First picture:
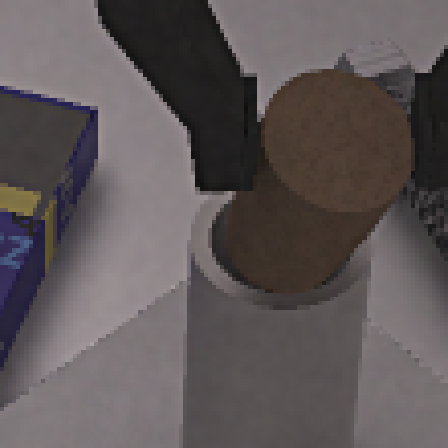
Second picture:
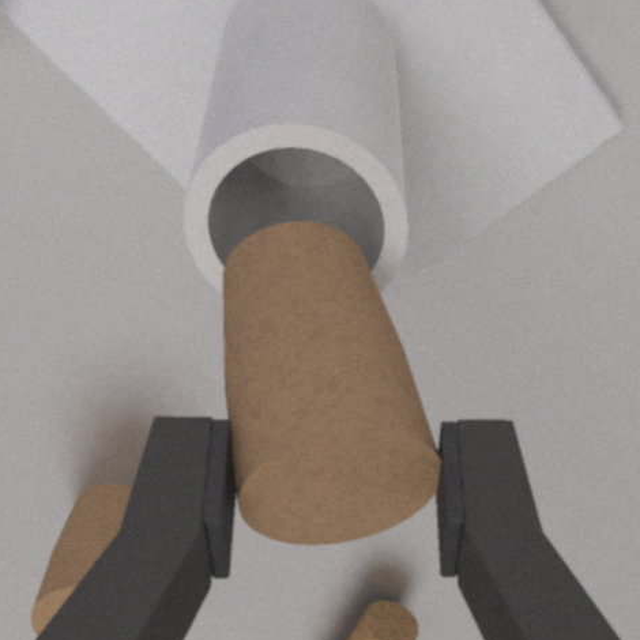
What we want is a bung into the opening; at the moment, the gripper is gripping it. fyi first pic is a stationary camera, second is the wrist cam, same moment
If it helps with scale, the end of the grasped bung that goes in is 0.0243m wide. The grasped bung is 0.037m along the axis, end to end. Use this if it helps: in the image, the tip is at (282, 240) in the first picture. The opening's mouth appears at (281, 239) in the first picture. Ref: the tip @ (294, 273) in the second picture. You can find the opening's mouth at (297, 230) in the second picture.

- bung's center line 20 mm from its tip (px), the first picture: (312, 187)
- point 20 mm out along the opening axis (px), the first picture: (287, 159)
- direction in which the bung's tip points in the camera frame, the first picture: [-0.26, 0.53, 0.81]
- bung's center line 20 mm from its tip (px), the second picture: (319, 385)
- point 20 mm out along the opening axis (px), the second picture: (291, 308)
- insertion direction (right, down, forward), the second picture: [-0.07, -0.68, 0.73]
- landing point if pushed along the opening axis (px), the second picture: (295, 257)
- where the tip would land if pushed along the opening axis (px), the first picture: (281, 258)
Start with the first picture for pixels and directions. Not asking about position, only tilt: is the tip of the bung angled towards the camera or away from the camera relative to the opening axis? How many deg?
14° away
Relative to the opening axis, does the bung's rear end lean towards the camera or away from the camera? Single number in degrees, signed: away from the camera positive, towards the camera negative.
-14
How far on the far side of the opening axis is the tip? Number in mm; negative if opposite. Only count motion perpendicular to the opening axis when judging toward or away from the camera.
-4.4
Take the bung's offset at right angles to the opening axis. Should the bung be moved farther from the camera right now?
Yes
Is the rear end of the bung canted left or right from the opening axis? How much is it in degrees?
12° right
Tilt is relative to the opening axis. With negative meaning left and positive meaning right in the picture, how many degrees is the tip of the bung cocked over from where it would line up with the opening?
-12°
